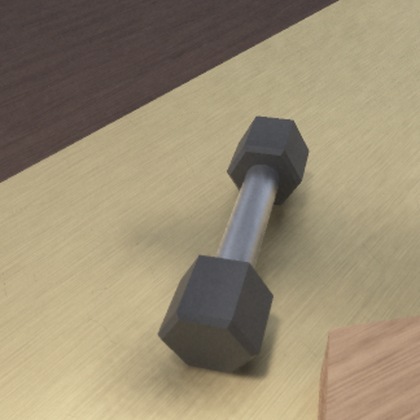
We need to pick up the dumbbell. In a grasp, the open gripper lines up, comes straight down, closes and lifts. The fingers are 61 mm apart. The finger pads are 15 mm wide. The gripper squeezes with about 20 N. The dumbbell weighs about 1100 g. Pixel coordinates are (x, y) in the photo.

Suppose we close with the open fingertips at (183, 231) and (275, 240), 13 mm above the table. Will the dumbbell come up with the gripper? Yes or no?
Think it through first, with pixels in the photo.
Way in: clear.
The fingers overlap it by 22 mm from their tips.
Width at the pads: 24 mm
Once gripped, the pads press on it head-on.
Weight: about 1100 g
Center of mass: (247, 225), 0 mm horizontally from the middle of where it's gripped
The pads can hold that.
Answer: Yes
